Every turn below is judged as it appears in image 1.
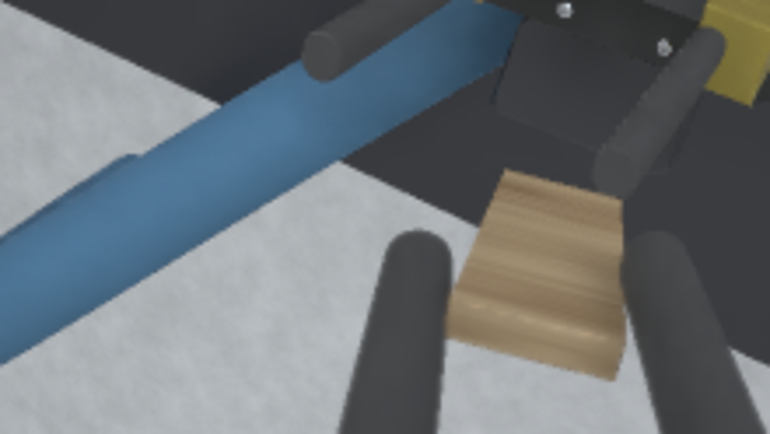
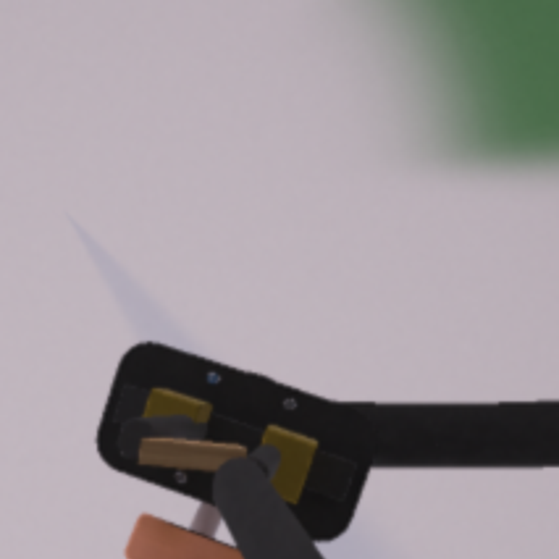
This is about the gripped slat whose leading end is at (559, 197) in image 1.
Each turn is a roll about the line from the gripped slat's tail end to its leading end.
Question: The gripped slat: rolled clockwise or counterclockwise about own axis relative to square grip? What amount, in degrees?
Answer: Clockwise, 13°
